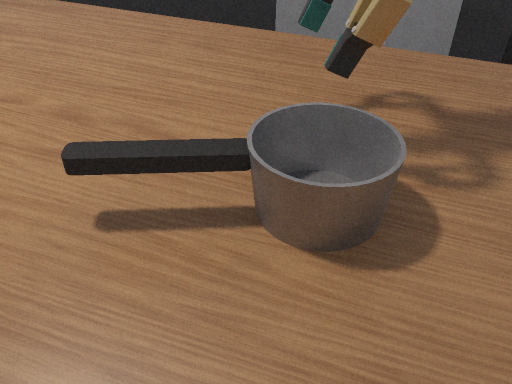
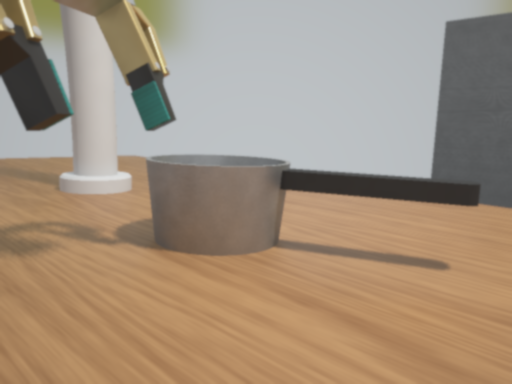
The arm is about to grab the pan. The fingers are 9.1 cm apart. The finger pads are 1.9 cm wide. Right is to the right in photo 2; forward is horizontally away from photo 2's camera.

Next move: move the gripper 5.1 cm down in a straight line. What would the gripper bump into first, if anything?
The pan
